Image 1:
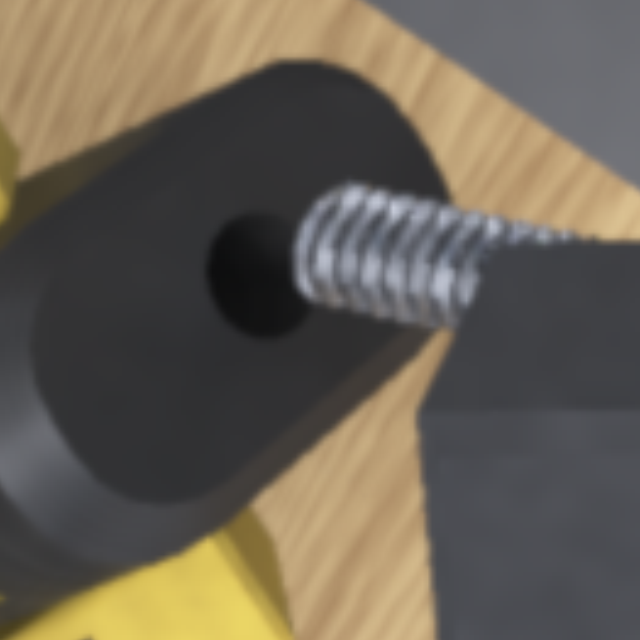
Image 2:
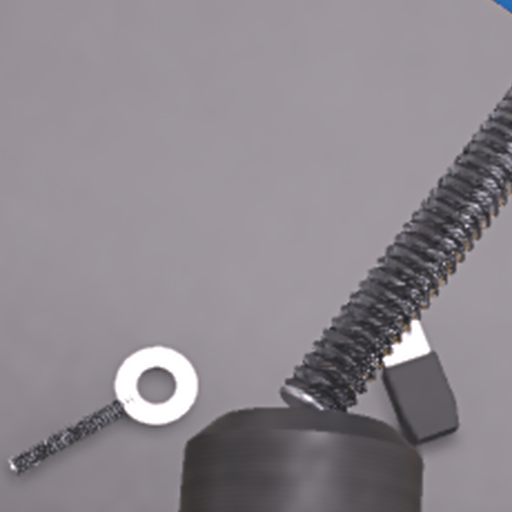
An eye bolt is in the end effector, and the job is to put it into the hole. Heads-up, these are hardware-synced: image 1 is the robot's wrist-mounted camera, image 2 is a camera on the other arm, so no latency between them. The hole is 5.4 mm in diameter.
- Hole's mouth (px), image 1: [262, 275]
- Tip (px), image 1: [330, 241]
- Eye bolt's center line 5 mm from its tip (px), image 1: [434, 264]
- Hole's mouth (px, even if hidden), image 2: [302, 451]
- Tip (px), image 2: [306, 411]
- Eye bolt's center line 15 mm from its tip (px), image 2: [431, 246]
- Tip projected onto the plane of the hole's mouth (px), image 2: [303, 455]
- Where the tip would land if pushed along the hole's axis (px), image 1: [281, 262]

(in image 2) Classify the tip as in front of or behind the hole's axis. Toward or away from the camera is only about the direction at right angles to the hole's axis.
Behind

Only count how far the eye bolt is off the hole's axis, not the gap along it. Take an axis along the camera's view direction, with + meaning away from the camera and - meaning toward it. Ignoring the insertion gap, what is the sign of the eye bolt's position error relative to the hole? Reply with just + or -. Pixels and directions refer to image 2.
+

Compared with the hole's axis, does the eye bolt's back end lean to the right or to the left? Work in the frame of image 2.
Right

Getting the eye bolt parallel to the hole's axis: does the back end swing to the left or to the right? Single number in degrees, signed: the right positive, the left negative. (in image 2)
-32

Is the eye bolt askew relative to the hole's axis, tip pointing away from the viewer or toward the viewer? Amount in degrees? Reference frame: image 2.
1° toward

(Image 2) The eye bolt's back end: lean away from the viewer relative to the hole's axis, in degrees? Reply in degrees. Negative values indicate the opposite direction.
1

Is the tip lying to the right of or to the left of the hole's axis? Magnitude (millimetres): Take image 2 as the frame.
0.1 mm right
